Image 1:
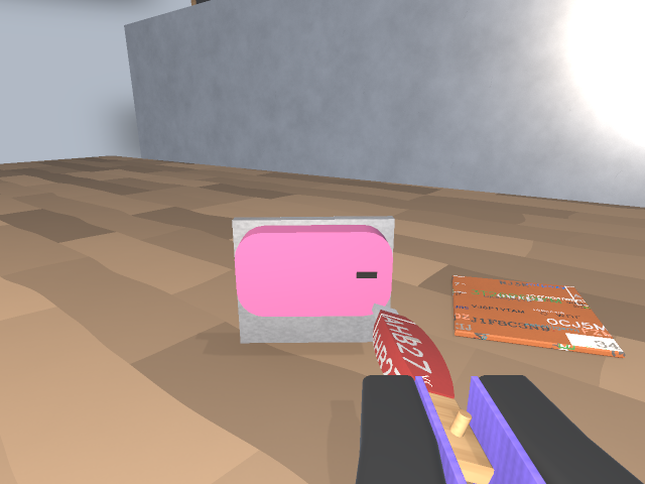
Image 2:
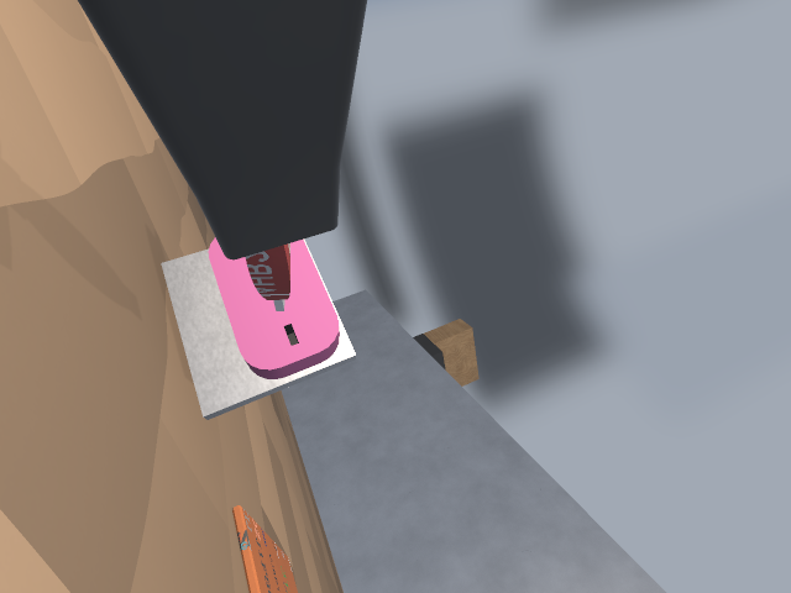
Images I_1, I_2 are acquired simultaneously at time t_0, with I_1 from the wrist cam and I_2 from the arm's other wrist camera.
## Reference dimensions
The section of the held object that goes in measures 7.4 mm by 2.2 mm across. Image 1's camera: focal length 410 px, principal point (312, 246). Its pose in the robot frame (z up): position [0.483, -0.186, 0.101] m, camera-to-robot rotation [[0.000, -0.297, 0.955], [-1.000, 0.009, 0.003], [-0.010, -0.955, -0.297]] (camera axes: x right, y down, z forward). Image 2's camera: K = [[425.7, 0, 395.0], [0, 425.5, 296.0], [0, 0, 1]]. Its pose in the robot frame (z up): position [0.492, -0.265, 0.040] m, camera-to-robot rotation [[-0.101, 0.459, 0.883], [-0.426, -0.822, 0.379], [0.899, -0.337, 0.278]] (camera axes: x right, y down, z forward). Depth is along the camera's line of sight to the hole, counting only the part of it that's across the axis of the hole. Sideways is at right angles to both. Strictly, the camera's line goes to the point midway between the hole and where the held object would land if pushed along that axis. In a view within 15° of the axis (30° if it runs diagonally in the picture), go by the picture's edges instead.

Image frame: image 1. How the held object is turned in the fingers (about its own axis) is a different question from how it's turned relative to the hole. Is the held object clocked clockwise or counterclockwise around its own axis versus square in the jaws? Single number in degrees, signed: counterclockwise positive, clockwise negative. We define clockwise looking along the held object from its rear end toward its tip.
-18

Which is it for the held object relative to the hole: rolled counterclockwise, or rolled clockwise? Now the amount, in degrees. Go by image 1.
clockwise, 19°

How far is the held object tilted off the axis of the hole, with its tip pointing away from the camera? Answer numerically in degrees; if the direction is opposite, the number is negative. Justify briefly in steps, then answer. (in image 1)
Tip at (383, 309)
50 mm back along its center line: (438, 414)
If it were straight, that would be at (425, 422)
The difference has a component of 3.7 px closer to the camera
At about 4.22 px/mm, that's 3.7 / 4.22 = 0.9 mm
Its rear end leans asin(0.9 / 50) = 1° that way, so its tip points farther from the camera
Final answer: 1

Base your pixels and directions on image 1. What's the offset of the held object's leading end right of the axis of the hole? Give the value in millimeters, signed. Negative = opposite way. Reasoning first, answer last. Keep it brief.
Tip at (383, 309), hole at (366, 274)
Gap along the axis ≈ 29.1 mm
Pushed straight in, it lands at (370, 275)
Its miss has a component of 3.8 px right
Scale that way ≈ 2.65 px/mm
Offset = 3.8 / 2.65 = 1.4 mm
Final answer: 1.4

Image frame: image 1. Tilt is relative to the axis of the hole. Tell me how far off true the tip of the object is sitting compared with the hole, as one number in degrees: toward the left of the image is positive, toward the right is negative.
3°

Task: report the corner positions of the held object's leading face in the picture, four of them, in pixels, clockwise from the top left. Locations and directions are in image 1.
(373, 302), (395, 309), (393, 315), (371, 309)

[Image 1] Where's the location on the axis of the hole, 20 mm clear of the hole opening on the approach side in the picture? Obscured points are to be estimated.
(374, 296)

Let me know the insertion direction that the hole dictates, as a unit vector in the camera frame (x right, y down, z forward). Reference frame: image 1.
[0.00, -0.30, 0.95]

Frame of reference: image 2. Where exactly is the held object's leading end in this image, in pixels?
(280, 299)

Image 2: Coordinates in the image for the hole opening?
(291, 334)

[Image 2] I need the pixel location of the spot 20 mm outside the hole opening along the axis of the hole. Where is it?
(283, 309)

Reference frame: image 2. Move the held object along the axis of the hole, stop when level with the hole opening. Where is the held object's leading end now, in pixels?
(292, 338)
